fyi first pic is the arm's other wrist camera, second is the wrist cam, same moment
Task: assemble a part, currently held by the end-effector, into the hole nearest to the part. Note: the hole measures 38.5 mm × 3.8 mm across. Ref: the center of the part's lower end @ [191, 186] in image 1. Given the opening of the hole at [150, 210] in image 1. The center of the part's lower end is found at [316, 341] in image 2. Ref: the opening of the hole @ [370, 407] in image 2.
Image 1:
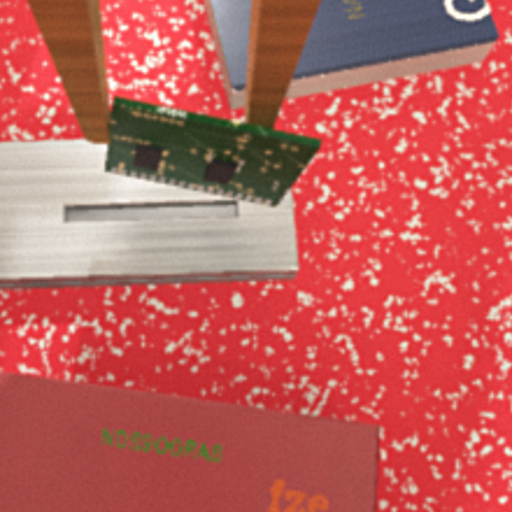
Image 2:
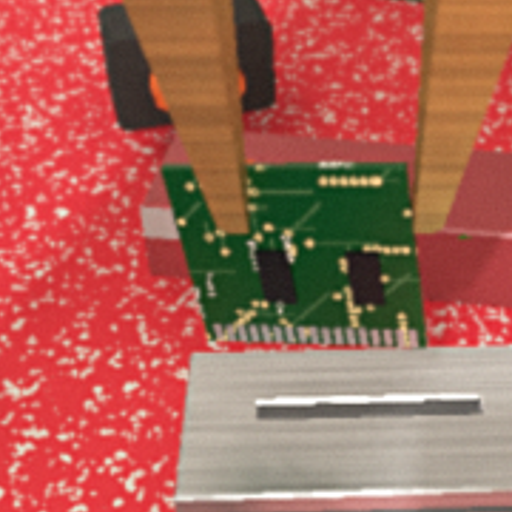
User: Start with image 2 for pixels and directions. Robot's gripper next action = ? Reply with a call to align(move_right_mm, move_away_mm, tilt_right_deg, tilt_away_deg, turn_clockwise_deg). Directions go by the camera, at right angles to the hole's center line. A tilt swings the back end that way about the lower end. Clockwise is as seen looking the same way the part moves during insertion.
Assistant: align(9.0, 0.3, 7, 0, -12)

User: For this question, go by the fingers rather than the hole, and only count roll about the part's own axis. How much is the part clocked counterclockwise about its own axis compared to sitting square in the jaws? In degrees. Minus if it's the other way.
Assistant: -10
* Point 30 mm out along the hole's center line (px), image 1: [144, 165]
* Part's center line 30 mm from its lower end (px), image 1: [213, 132]
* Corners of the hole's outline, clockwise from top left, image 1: [64, 205], [236, 199], [237, 215], [63, 221]
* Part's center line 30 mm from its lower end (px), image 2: [287, 195]
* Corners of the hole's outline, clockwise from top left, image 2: [257, 402], [480, 396], [483, 412], [257, 418]
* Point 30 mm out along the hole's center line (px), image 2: [372, 274]
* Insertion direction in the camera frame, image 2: [0.00, 0.81, 0.59]
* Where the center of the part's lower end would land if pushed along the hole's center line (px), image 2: [317, 409]
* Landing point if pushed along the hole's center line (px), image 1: [191, 209]
